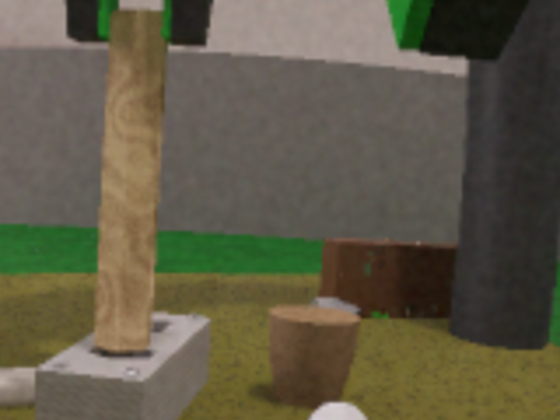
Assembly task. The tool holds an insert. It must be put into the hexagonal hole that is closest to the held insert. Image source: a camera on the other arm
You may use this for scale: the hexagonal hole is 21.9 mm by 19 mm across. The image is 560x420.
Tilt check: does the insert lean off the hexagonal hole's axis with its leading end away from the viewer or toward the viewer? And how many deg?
0°
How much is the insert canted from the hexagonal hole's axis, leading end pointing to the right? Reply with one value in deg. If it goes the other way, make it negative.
-1
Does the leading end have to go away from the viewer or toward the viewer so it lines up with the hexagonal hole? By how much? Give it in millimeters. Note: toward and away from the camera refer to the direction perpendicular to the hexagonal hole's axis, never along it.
Can't tell exactly from this view: probably between 7 mm toward and 13 mm away. I'd look again from closer, or from another side.
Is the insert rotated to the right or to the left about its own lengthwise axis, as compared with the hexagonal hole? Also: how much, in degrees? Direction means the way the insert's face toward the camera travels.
Hard to tell from this view: somewhere between 3° right and 31° right. I'd look again from closer, or from another side.
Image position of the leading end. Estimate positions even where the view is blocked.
[122, 347]
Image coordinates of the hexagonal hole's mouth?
[123, 351]
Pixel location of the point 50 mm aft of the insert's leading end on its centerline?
[130, 188]
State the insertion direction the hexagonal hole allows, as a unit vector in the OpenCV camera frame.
[-0.05, 0.96, 0.28]
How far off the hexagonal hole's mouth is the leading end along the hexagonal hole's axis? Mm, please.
1 mm
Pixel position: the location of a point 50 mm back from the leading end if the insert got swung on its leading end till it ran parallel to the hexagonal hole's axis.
[129, 188]
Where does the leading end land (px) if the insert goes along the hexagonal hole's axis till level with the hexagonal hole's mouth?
[122, 350]
